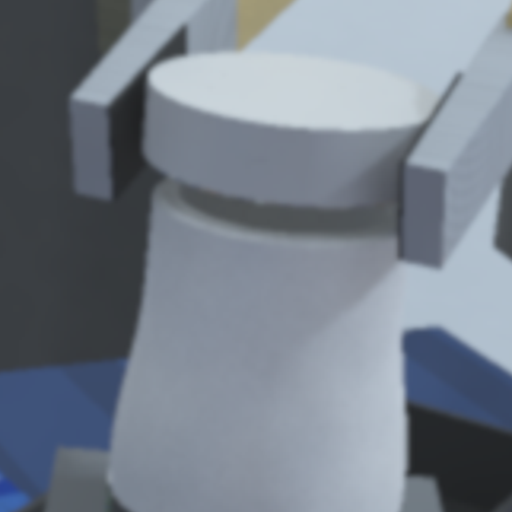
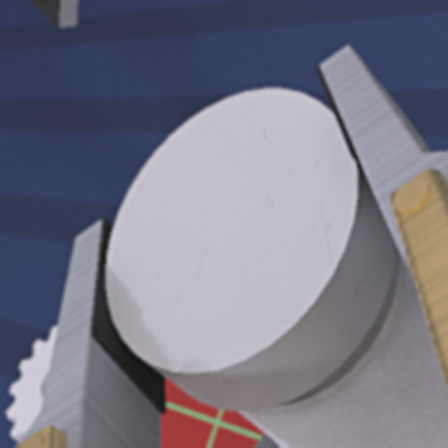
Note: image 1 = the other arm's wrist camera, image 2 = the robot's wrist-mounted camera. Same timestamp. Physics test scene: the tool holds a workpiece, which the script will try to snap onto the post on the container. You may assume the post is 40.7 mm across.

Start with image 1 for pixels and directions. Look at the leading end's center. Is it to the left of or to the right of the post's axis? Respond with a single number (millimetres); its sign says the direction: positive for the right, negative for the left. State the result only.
0.1

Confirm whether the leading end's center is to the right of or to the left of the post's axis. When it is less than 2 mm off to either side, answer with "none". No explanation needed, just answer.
none

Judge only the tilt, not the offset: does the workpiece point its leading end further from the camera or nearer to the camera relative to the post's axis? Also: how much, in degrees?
0.0°

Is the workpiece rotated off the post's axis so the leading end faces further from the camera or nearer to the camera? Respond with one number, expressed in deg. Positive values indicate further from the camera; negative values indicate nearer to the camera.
0.0

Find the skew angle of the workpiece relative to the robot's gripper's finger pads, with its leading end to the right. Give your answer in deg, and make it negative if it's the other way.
0.0

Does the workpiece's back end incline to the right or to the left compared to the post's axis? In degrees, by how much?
0.0°

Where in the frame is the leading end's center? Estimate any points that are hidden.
(288, 162)

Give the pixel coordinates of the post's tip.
(284, 199)

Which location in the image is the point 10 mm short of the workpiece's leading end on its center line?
(295, 100)

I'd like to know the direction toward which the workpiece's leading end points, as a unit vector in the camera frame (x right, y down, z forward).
[-0.09, 0.96, 0.25]

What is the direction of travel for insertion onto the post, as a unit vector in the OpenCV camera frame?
[-0.09, 0.96, 0.25]

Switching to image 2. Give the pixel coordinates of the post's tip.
(287, 274)

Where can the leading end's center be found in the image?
(266, 255)

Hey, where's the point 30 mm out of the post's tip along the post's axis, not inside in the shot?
(177, 170)

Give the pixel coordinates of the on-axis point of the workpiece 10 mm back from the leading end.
(230, 221)

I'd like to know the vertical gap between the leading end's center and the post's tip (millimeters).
6.0

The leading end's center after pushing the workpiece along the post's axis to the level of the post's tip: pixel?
(286, 274)

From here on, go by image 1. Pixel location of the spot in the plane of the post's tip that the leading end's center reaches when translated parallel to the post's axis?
(285, 199)
